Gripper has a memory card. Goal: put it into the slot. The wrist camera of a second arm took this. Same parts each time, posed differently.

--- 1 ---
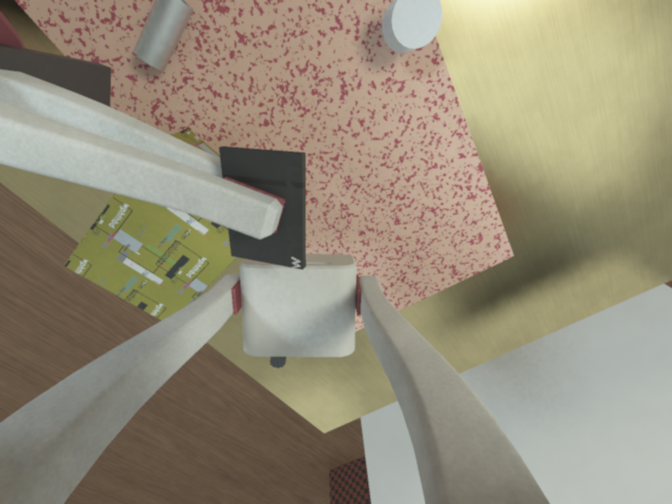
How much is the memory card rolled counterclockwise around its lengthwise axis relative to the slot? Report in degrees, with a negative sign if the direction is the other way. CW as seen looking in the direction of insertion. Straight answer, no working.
-18.1

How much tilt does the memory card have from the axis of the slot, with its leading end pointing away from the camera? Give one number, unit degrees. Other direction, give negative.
13.9
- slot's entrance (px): (296, 262)

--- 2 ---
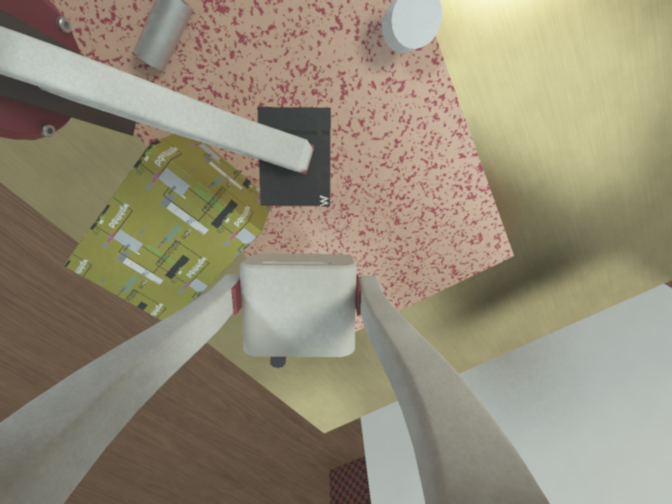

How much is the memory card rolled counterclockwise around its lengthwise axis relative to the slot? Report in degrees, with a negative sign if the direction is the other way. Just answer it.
0.0

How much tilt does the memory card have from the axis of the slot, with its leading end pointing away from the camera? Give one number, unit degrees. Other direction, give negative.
0.0
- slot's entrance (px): (296, 262)

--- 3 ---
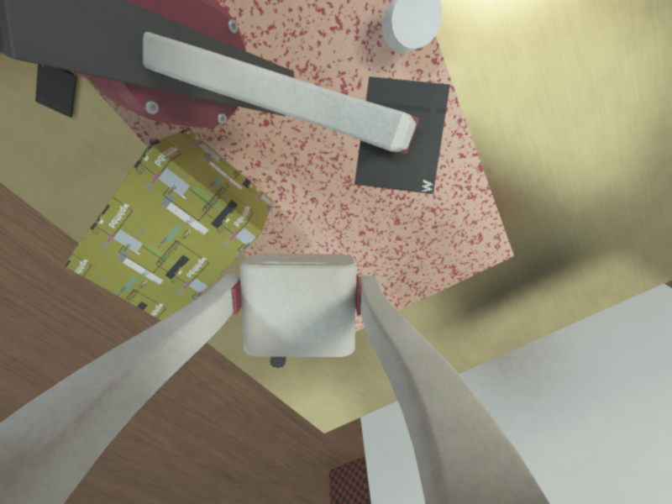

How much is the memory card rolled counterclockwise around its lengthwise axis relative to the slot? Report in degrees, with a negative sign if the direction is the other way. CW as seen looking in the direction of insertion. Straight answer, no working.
-4.7

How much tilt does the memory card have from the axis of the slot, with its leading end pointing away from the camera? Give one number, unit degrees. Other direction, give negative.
-6.1
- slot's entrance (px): (296, 262)

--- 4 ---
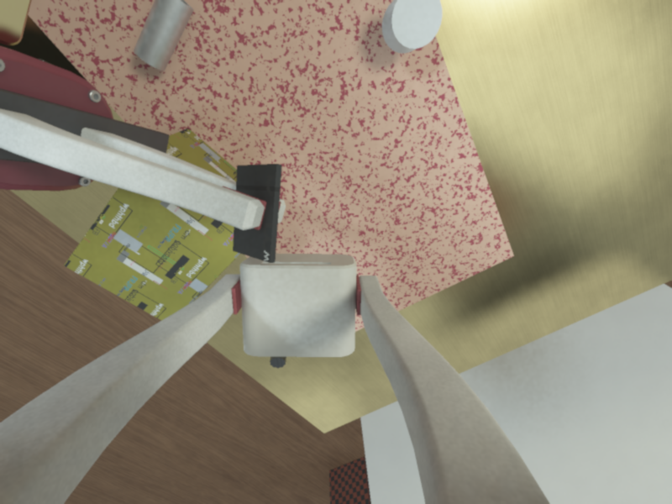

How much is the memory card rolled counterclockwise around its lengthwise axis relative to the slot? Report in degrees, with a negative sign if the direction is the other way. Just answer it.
-42.6

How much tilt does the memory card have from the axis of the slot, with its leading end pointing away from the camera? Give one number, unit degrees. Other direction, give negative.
-1.0
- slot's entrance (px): (296, 262)

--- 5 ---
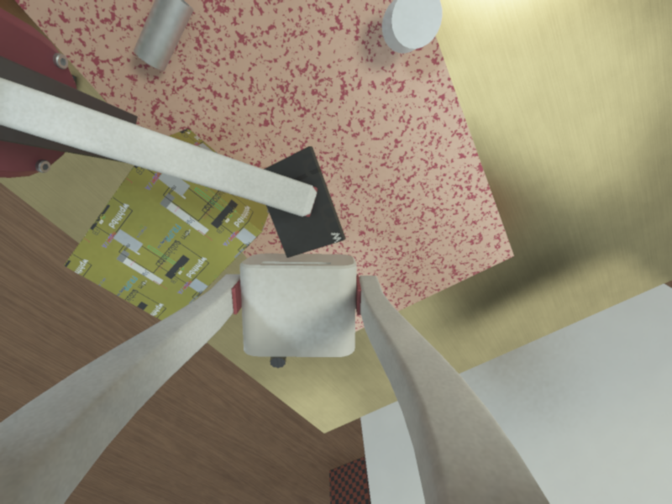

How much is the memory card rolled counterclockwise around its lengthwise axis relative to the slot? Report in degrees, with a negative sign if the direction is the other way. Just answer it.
-24.2

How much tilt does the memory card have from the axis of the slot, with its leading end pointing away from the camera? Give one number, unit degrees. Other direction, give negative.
-4.3
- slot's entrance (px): (296, 262)

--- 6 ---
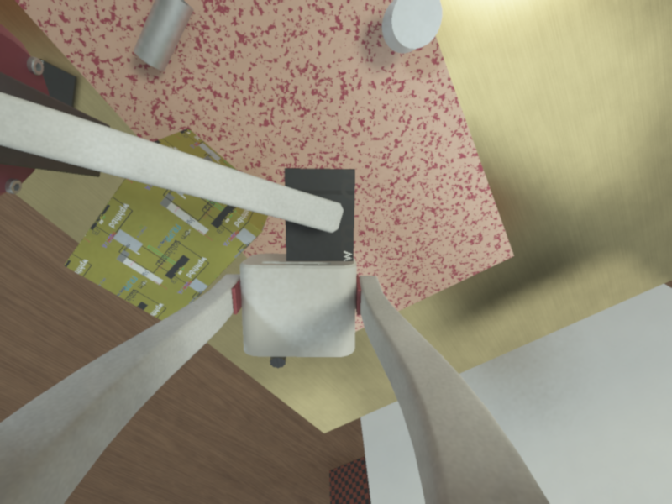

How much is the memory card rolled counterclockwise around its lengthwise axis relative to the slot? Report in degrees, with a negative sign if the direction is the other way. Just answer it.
2.6

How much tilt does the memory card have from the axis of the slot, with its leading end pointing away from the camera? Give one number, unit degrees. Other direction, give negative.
0.0
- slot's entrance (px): (296, 262)

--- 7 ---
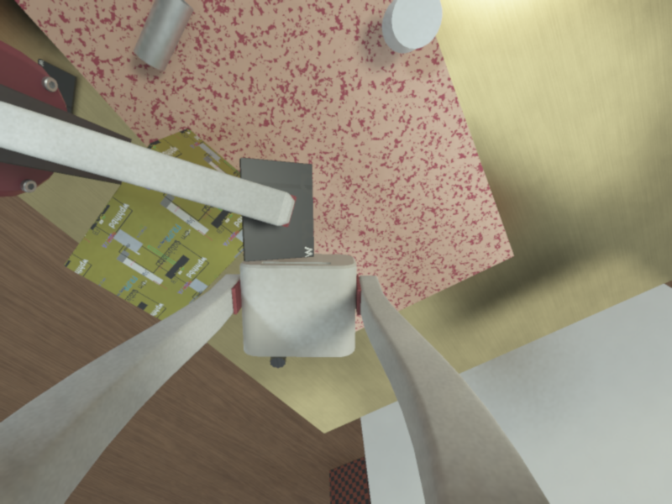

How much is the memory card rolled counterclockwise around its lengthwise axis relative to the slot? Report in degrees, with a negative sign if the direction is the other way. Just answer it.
30.1

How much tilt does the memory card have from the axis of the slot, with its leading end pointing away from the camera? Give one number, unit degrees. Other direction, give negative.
-5.2
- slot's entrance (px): (296, 262)
